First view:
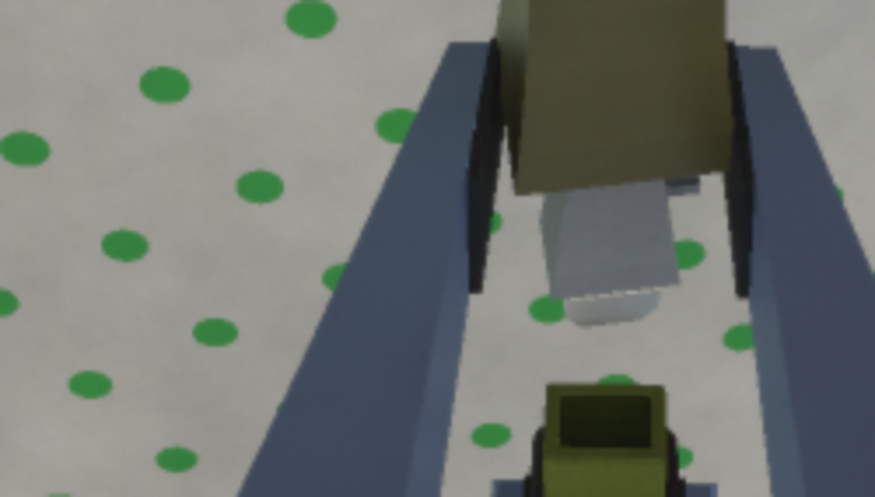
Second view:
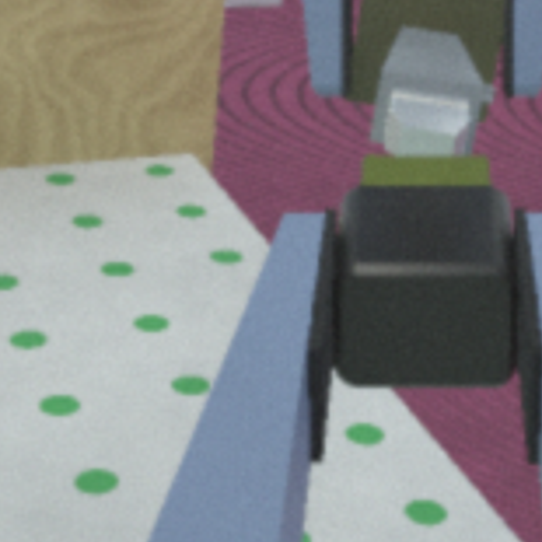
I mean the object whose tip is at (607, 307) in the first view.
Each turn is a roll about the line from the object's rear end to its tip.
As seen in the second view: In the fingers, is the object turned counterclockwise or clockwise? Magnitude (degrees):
10 deg clockwise
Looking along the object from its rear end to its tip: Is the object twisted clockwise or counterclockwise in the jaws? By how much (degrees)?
10 deg counterclockwise
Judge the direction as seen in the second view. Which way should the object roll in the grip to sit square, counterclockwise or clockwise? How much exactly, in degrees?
10 deg counterclockwise
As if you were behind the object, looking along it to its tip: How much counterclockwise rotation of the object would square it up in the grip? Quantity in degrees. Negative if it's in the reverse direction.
-10
